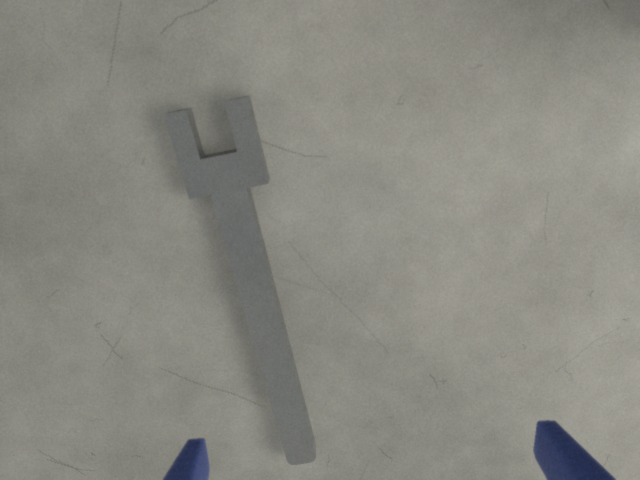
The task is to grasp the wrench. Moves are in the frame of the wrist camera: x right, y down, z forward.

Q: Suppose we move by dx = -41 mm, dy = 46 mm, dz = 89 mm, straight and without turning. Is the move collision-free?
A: Yes.
